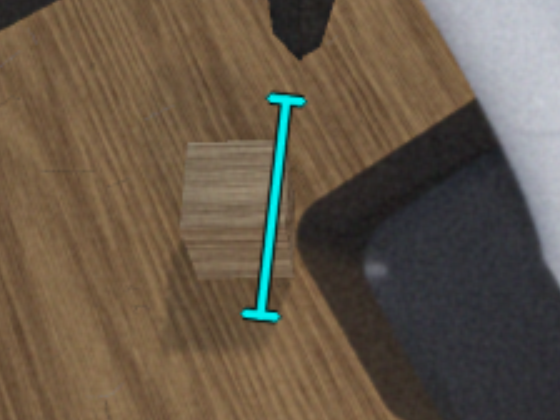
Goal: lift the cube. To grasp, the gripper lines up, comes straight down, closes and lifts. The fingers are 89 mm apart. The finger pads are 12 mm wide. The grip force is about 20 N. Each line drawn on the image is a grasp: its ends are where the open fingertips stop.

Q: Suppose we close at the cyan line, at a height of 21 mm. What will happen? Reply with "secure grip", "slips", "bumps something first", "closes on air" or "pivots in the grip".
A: secure grip
